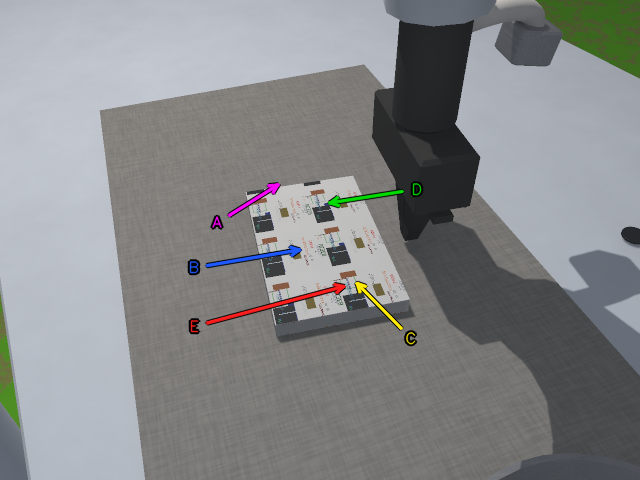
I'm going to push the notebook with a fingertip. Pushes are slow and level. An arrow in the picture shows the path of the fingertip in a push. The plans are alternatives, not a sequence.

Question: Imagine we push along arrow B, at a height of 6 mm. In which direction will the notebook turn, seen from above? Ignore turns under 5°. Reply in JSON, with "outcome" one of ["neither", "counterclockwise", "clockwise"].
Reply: {"outcome": "neither"}

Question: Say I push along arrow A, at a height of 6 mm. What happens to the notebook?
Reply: It slides, and turns clockwise by about 20° (seen from above).

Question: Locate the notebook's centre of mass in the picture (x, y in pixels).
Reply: [319, 246]
